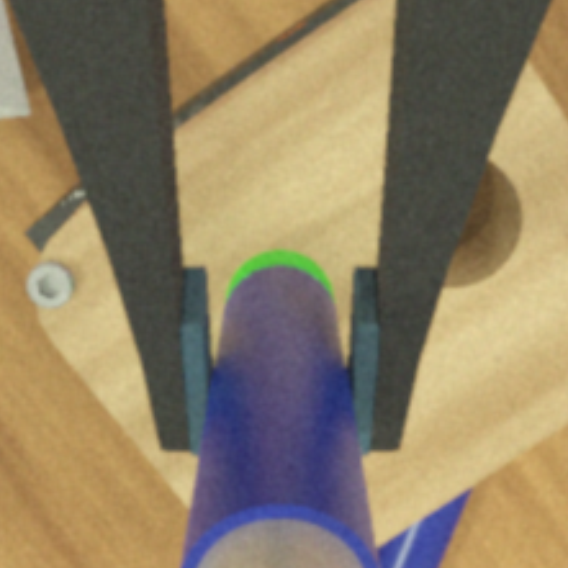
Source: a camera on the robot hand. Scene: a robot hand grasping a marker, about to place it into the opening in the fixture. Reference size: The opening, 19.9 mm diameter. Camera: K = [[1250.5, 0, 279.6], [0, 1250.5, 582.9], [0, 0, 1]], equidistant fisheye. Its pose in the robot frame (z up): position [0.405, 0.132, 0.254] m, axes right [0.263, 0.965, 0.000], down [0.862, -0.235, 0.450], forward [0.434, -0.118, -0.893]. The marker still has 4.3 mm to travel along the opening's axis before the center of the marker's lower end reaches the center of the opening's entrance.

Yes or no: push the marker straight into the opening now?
No. Shift the marker 24.0 mm to the right and 10.9 mm toward the top of the picture. Then slide it straight in.

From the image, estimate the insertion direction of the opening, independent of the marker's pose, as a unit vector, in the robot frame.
[0.00, 0.00, -1.00]

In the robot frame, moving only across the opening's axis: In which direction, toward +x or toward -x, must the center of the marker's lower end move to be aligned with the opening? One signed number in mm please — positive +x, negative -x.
-4.2

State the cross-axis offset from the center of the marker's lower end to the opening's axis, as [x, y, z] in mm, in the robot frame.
[-4.2, 26.0, 0.0]

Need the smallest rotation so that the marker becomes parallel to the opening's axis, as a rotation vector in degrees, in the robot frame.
[0, 0, 0]

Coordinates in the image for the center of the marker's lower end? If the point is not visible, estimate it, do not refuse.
(280, 300)

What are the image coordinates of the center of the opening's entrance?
(452, 219)

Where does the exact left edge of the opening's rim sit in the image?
(381, 218)

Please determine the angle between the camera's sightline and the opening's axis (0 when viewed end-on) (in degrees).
13

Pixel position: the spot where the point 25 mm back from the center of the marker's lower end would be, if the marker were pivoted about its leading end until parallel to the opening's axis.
(280, 350)

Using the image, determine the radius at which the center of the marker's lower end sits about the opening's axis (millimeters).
26.3
